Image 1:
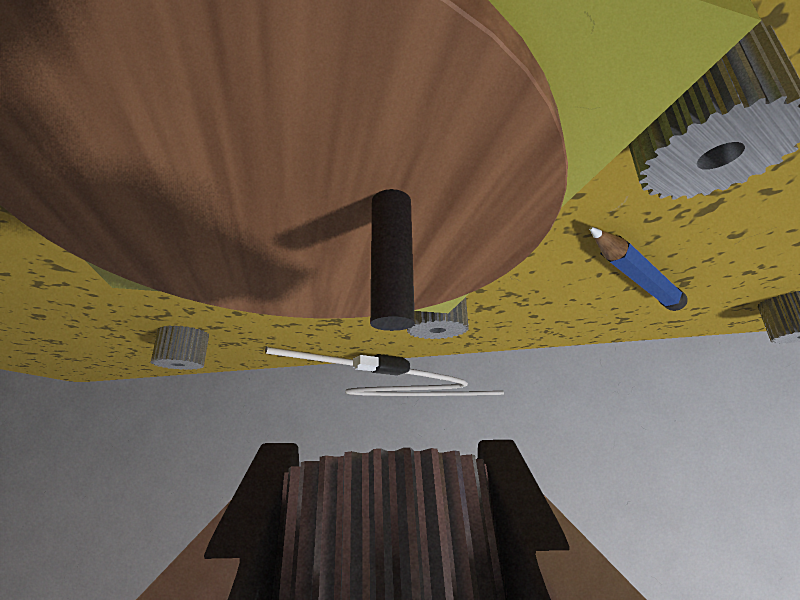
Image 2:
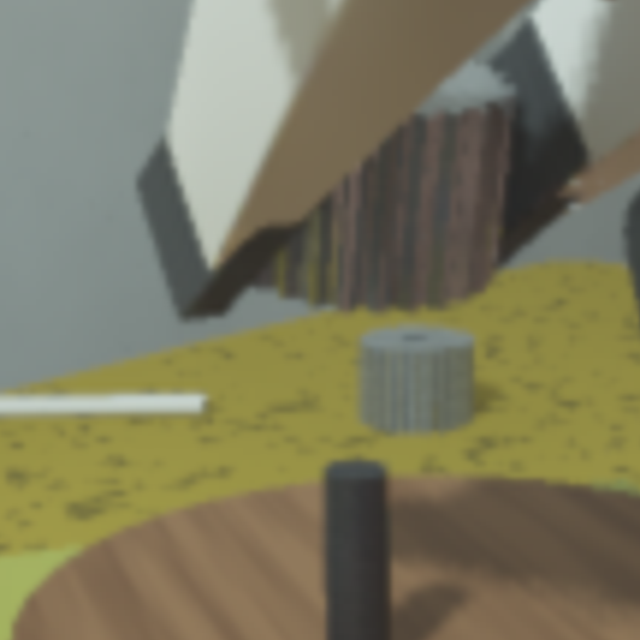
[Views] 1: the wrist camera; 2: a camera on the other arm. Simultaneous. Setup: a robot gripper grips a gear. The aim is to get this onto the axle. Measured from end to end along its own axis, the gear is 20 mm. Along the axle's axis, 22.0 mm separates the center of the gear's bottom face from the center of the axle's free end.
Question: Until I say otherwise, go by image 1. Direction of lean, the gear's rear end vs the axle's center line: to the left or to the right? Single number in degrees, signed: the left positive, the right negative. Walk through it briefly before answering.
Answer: Leading end at (386, 474)
10 mm back along its center line: (389, 559)
If it were straight, that would be at (386, 558)
The difference has a component of 2.8 px to the right
At about 7.85 px/mm, that's 2.8 / 7.85 = 0.4 mm
Its rear end leans asin(0.4 / 10) = 2° that way, so its leading end points to the left
So: -2

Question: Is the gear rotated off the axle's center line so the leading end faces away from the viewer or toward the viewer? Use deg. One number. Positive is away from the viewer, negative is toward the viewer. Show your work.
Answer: If it were straight, the gear would be seen about 92° from end-on
It's seen about 79° from end-on
Its rear end leans 92 - 79 = 13° toward the viewer, so its leading end points away from the viewer
So: 13

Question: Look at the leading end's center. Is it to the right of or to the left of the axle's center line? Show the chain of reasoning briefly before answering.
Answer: Leading end at (386, 474), axle at (392, 324)
Gap along the axis ≈ 22.0 mm
Pushed straight on, it lands at (385, 324)
Its miss has a component of 6.7 px to the left
Scale that way ≈ 6.26 px/mm
Offset = 6.7 / 6.26 = 1.1 mm
So: left
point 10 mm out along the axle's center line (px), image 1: (393, 387)
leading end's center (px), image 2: (360, 260)
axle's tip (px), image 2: (355, 468)
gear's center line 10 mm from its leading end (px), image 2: (367, 167)
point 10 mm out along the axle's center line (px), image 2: (353, 376)
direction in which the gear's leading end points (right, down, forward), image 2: [-0.06, 0.83, 0.55]
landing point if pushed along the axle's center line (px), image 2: (363, 467)
